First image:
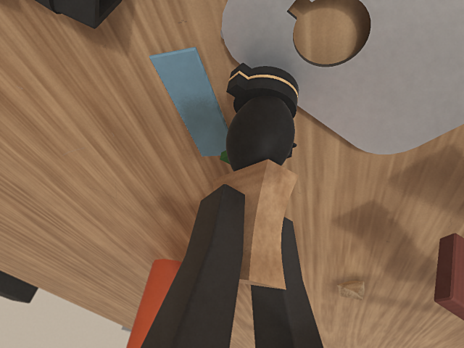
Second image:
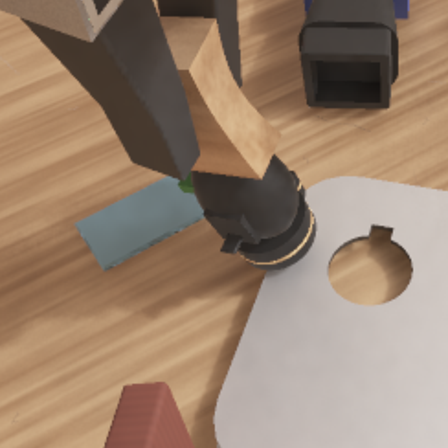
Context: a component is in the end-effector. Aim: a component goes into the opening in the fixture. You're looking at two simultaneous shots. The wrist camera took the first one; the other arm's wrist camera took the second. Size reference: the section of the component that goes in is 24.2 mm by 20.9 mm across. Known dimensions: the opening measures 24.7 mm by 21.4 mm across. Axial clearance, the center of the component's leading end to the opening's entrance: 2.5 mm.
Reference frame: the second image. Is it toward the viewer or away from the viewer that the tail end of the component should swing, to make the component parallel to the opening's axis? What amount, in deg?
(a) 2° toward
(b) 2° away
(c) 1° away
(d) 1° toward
b
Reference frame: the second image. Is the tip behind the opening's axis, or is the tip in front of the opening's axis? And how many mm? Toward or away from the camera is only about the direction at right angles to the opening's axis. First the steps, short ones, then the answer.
The second image: tip at [279, 236], opening at [370, 269]
The first image: tip at [268, 87], opening at [330, 33]
Let g be the gap along the axis, d the offset away from the second image's camera, and s the offset to the right in the second image
s ≈ -21.4 mm
In the second image it looks 9.6 mm out along the axis: 0.57 g + 0.81 d + 0.09 s = 9.6
In the first image it looks 13.5 mm out along the axis: 0.46 g - 0.39 d - 0.8 s = 13.5
Solving: g = 2.6 mm, d = 12.4 mm
=> 12.4 mm behind
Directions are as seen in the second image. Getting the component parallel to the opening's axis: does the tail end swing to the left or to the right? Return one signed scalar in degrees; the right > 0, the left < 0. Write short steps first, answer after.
Tip at [279, 236]
30 mm back along its center line: [226, 162]
If it were straight, that would be at [258, 150]
The difference has a component of 33.7 px to the left
At about 4.67 px/mm, that's 33.7 / 4.67 = 7.2 mm
Its tail end leans asin(7.2 / 30) = 14° that way, so its tip points to the right
=> 14
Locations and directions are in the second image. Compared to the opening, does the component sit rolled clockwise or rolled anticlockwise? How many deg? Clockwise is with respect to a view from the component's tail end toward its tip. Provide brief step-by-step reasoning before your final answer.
Across its tip, its midline runs from [262, 275] to [295, 199]
Matched to the opening, that would run from [266, 276] to [290, 198]
So it's rolled about 6° clockwise
=> 6° clockwise
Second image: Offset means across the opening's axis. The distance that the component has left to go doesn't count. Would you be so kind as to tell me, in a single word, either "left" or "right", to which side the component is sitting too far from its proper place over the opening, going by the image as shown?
left
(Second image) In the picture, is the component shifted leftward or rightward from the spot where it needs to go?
It's shifted leftward.
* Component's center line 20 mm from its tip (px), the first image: [259, 137]
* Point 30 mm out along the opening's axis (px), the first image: [331, 99]
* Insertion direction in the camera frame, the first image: [0.19, -0.78, 0.59]
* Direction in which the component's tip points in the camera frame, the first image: [0.19, -0.91, 0.38]
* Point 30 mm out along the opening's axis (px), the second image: [365, 188]
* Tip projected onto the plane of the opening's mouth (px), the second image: [280, 242]
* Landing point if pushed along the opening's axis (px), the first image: [269, 83]
